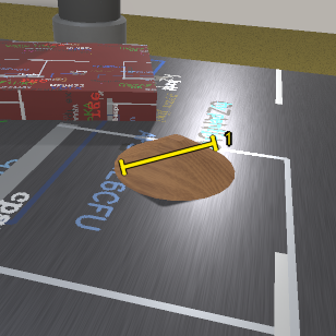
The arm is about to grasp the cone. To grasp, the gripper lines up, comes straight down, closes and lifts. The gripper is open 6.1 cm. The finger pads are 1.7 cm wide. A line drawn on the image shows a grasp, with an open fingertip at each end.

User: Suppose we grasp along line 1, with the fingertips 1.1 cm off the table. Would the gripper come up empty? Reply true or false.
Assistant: true
